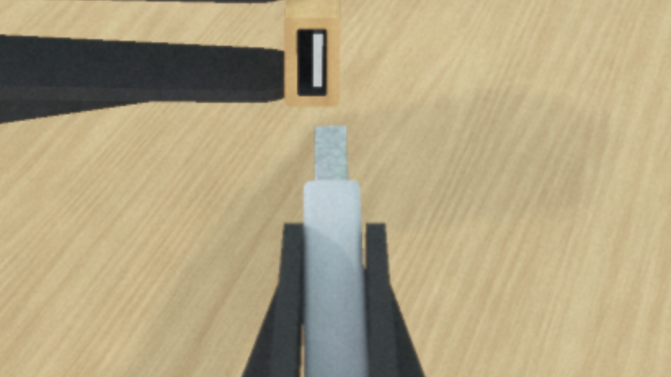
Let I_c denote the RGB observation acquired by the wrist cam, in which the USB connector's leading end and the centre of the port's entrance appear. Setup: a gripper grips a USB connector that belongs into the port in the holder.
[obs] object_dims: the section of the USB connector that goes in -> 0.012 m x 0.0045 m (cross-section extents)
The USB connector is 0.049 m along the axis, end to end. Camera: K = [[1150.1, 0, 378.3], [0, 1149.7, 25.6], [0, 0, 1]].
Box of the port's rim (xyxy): [296, 28, 327, 96]
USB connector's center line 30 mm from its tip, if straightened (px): x=327, y=295
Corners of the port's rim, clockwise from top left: x=296, y=28, x=327, y=28, x=327, y=96, x=297, y=96
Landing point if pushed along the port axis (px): x=331, y=69

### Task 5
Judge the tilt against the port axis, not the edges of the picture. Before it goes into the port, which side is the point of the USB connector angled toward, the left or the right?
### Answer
It's angled toward the left.

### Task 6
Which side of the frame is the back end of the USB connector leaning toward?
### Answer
Right
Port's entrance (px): x=312, y=63
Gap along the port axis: 25.7 mm
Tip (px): x=329, y=156
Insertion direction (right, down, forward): [-0.03, -0.45, 0.89]

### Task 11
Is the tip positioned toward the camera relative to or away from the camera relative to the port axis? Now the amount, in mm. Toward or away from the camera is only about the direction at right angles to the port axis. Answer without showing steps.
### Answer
Away, 1.1 mm
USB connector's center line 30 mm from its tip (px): x=333, y=324
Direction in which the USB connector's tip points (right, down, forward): [-0.05, -0.59, 0.80]

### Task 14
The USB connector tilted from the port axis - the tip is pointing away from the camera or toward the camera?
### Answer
Toward

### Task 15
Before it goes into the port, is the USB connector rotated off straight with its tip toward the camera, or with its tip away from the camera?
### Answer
It's rotated with its tip toward the camera.
